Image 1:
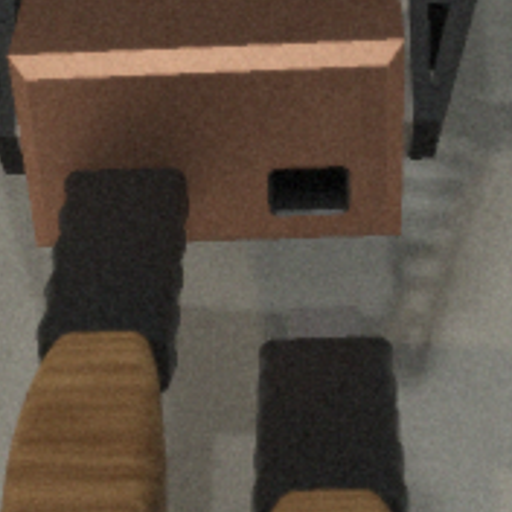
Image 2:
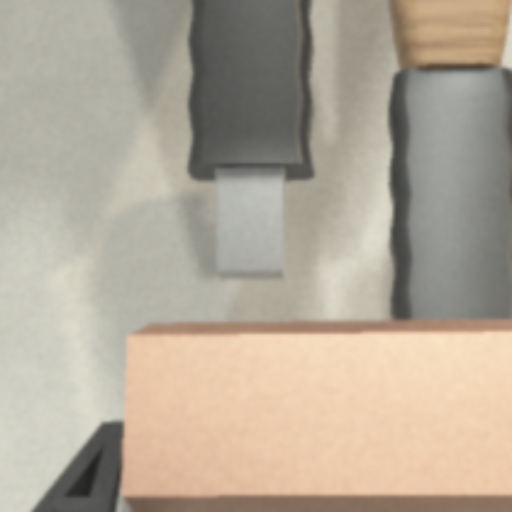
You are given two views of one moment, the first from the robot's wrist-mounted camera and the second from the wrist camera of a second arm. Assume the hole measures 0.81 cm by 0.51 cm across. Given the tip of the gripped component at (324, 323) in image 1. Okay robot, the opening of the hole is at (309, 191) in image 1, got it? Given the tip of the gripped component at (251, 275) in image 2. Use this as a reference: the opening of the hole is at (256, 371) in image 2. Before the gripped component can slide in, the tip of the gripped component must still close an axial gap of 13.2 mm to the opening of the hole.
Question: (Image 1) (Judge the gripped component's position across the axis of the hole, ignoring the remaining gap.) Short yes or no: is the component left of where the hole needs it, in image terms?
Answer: No
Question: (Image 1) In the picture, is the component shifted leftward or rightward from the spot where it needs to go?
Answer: It's shifted rightward.
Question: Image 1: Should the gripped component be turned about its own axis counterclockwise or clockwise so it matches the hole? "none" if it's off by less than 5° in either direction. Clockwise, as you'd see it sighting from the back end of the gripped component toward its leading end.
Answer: none
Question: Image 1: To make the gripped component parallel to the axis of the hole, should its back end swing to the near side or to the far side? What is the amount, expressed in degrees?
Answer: far side, 11°
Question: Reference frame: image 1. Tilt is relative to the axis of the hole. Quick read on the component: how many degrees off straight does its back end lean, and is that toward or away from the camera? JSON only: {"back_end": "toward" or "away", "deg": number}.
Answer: {"back_end": "toward", "deg": 11}
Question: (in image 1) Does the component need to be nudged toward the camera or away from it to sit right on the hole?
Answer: Toward it
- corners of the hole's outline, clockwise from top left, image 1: (270, 171), (346, 169), (347, 210), (272, 213)
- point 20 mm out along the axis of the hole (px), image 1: (311, 298)
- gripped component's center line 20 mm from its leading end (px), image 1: (327, 413)
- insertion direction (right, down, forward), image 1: [0.03, -0.67, 0.74]
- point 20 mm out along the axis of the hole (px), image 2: (259, 182)
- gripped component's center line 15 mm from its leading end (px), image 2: (251, 135)
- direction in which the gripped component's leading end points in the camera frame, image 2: [0.00, 1.00, -0.06]
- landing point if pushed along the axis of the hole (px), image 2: (249, 395)
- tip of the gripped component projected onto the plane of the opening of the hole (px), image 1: (322, 254)
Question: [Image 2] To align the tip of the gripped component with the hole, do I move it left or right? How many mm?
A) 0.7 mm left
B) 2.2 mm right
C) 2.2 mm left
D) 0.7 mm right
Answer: D
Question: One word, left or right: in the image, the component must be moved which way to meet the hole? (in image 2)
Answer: right
